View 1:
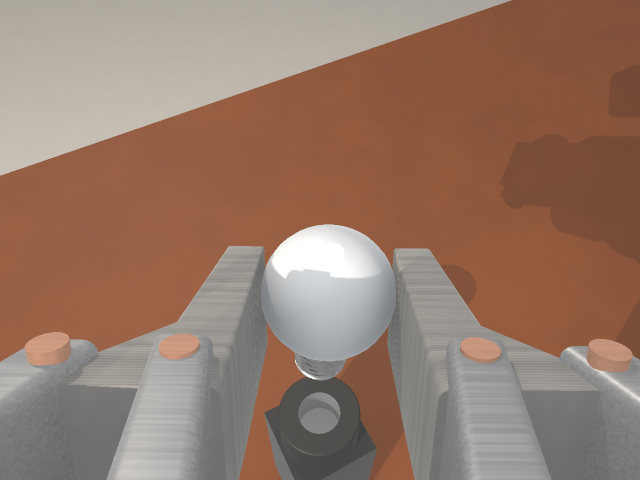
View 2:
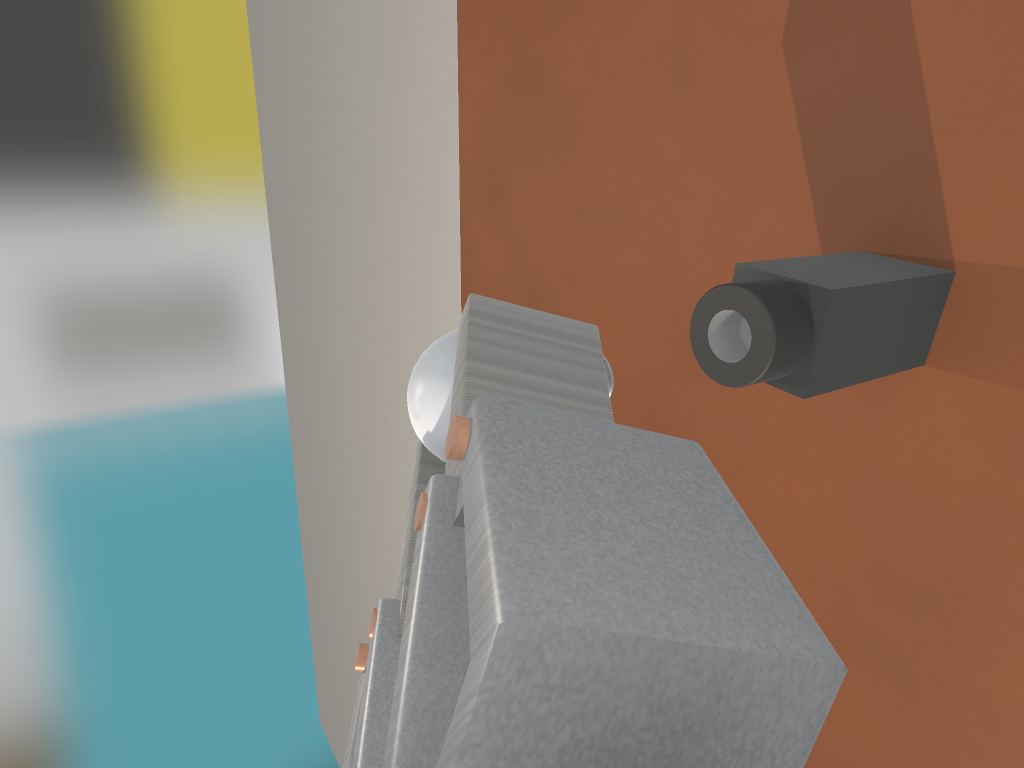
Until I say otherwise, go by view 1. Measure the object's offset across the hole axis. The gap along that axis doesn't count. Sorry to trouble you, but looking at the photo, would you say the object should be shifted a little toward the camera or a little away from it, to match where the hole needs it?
away
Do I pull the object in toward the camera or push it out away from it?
Push it out away from the camera, 4.3 mm.
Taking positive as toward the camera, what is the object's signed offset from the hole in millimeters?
+4.3 mm
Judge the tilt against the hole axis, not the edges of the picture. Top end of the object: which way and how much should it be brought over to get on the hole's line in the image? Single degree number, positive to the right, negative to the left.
-3°
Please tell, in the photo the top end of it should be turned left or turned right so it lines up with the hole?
left
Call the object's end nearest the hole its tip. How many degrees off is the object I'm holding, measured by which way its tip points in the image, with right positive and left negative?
-3°
